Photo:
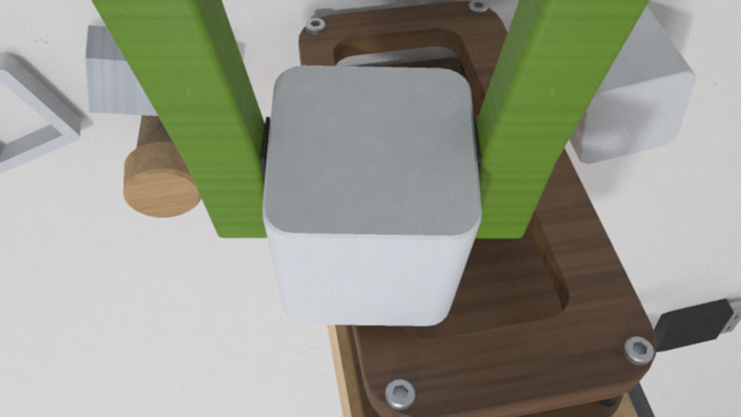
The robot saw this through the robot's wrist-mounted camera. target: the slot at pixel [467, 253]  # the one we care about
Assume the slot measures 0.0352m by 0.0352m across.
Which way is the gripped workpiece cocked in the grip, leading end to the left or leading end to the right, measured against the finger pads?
left

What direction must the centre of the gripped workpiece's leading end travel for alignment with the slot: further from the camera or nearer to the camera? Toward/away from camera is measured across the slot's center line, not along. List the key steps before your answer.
Leading end at [366, 249], slot at [467, 253]
Gap along the axis ≈ 7.5 mm
Pushed straight in, it lands at [366, 269]
Its miss has a component of 28.6 px nearer to the camera
Scale that way ≈ 4.07 px/mm
Offset = 28.6 / 4.07 = 7.0 mm
Answer: further

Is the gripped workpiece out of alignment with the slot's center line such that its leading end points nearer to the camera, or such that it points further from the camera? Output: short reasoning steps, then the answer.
If it were straight, the gripped workpiece would be seen about 34° from end-on
It's seen about 27° from end-on
Its tail end leans 34 - 27 = 7° nearer to the camera, so its leading end points further from the camera
Answer: further

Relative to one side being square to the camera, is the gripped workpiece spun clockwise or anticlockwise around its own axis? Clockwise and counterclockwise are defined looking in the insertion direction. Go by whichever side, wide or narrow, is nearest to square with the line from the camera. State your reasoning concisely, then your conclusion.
Across its leading end, its midline runs from [288, 247] to [444, 250]
Square to the camera, that would run from [288, 244] to [444, 253]
So it's rolled about 3° anticlockwise
Answer: anticlockwise

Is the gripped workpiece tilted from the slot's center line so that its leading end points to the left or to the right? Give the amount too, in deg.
left, 2 degrees

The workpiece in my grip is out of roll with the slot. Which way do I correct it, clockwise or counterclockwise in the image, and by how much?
Counterclockwise, by 11°.

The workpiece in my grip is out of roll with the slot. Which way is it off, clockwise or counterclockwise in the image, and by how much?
Clockwise, by 11°.

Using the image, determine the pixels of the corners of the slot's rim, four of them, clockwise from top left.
[368, 200], [521, 177], [579, 313], [403, 344]

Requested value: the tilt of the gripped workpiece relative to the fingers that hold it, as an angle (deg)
12 degrees

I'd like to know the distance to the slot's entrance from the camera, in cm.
14.4 cm

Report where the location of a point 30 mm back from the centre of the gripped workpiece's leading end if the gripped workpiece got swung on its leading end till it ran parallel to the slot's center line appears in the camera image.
[367, 144]
